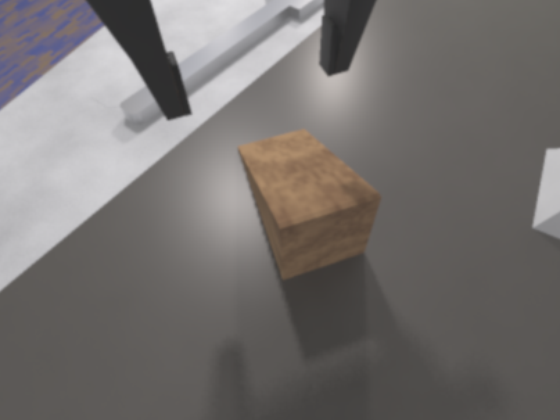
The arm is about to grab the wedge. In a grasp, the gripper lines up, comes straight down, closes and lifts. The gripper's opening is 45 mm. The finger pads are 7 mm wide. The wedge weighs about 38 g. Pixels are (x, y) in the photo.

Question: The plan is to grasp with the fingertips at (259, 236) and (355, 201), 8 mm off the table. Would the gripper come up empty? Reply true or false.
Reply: false
